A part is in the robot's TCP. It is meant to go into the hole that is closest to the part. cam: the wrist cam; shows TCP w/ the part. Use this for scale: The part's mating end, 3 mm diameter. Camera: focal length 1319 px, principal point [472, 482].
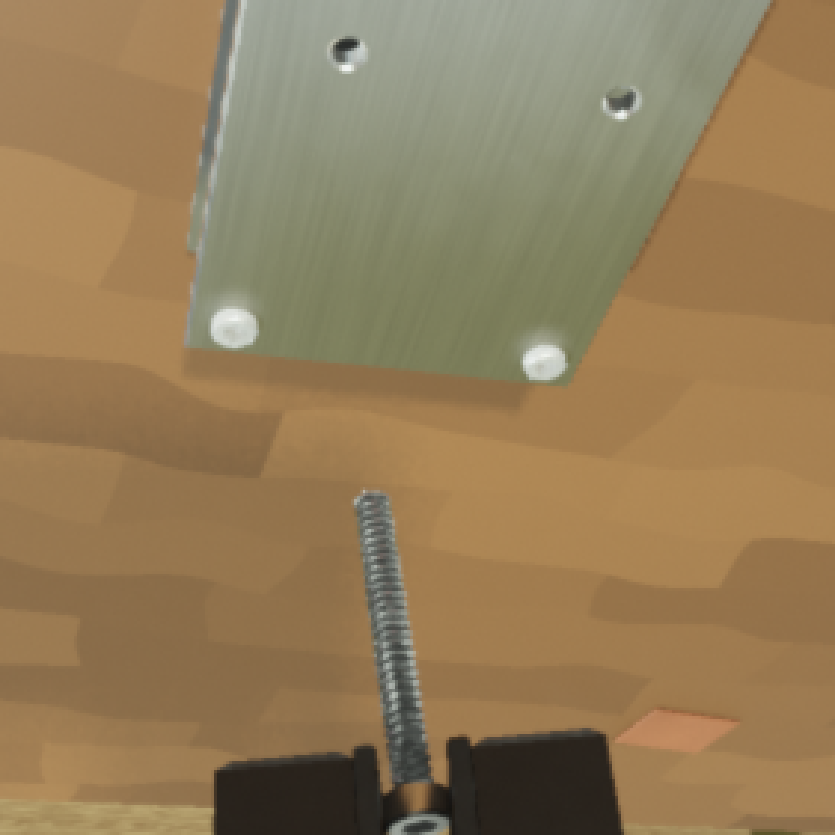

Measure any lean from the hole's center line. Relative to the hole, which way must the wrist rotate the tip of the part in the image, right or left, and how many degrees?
Right, 3 degrees
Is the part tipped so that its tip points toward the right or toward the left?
Its tip points toward the left.
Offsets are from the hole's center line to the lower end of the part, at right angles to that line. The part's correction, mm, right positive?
0.7 mm
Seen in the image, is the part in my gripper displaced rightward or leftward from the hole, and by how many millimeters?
Leftward, 0.7 mm
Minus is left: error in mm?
-0.7 mm
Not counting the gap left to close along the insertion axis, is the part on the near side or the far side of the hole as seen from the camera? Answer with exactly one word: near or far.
far
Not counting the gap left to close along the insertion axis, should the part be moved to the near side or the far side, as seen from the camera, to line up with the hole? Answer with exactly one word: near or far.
near
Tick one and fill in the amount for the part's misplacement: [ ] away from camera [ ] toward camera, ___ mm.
Away from camera, 2.3 mm
